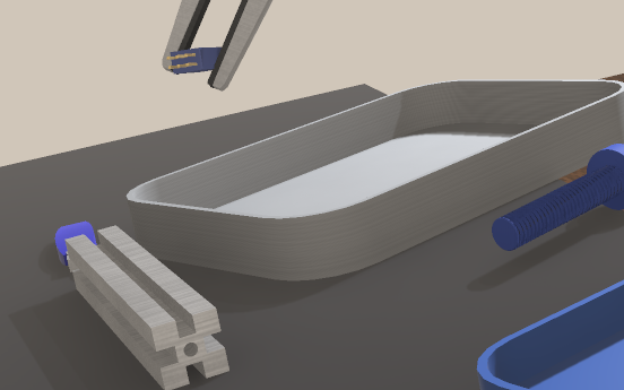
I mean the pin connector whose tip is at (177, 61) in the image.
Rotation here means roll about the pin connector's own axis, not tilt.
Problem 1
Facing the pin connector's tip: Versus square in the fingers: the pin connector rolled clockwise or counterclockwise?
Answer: Counterclockwise

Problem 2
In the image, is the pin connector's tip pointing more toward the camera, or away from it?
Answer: Toward

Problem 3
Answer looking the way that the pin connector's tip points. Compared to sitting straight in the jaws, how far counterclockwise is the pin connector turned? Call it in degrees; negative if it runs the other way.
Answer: -28

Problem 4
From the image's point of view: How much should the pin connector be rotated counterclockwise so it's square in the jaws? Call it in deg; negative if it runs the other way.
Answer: -28
